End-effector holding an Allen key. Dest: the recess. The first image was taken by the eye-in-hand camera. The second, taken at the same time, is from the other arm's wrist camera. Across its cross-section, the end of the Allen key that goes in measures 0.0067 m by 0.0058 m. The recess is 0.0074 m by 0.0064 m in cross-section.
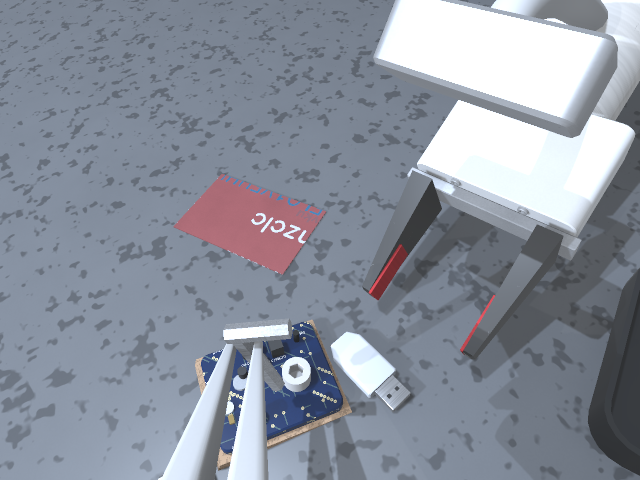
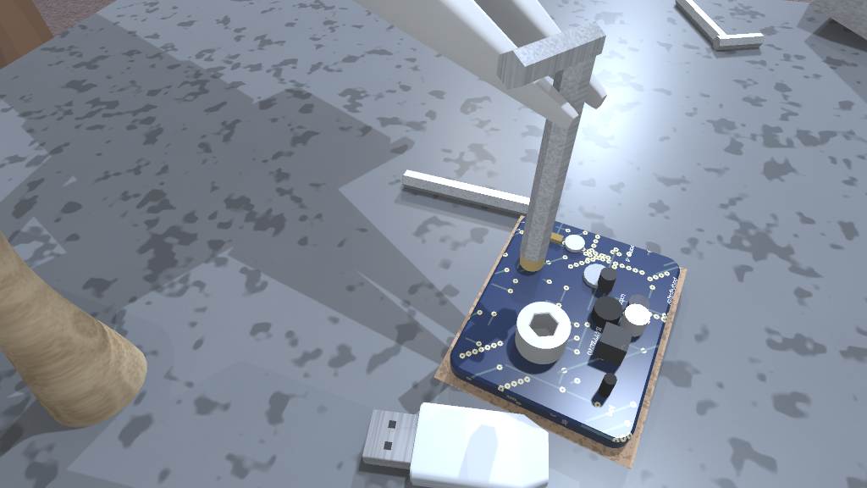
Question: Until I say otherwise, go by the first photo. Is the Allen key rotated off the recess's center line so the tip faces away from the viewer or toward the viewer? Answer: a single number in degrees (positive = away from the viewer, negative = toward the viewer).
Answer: 1
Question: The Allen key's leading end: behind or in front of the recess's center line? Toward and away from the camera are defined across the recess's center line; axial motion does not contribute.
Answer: in front
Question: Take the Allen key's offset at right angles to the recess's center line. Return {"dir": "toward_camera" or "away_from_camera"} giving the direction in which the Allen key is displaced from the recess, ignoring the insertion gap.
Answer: {"dir": "toward_camera"}
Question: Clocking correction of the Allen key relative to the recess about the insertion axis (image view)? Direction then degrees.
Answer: CCW 21 deg
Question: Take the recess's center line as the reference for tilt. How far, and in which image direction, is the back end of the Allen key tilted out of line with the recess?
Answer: 11° to the left
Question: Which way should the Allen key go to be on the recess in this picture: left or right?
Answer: right
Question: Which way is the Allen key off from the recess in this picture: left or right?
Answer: left
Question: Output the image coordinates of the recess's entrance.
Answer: (296, 370)
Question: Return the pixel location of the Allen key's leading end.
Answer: (277, 384)
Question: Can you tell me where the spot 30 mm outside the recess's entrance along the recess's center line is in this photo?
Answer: (293, 341)
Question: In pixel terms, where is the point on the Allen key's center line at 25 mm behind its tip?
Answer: (260, 363)
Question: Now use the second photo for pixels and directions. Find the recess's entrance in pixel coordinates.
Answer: (543, 324)
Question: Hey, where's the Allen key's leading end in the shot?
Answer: (532, 254)
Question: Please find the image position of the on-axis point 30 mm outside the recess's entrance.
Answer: (557, 254)
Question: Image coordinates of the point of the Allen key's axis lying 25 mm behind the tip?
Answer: (550, 172)
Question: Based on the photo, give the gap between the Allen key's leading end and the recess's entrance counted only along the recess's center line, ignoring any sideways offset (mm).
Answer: 12 mm
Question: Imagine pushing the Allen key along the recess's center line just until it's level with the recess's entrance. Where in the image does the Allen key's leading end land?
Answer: (529, 281)
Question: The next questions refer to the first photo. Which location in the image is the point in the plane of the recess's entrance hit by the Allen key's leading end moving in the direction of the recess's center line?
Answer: (279, 394)
